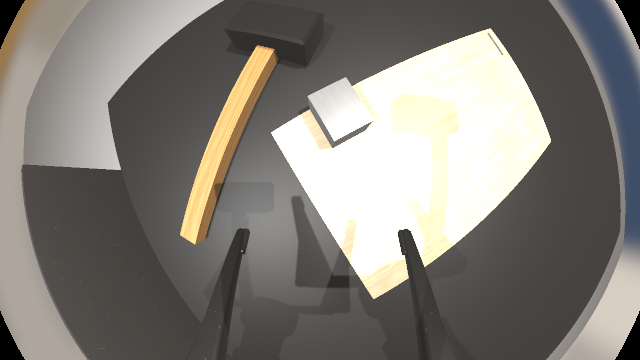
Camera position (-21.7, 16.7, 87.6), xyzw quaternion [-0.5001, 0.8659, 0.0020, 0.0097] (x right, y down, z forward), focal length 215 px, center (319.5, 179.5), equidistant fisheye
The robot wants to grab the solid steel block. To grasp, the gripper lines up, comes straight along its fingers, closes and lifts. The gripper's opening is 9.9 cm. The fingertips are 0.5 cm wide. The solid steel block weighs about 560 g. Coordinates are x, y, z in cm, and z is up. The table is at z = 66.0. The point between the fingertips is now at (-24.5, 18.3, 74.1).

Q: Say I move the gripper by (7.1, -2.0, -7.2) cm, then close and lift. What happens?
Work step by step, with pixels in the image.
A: Open fingertips: (256, 142) and (355, 141)
Their height above the table: 0.9 cm
Way in: clear.
The fingers overlap it by 1.0 cm from their tips.
They only catch its edge, so the first finger pushes it aside.
Answer: A finger catches its edge, and pushes it aside.

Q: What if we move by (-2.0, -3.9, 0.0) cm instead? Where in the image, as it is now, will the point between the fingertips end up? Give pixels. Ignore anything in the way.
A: (389, 227)
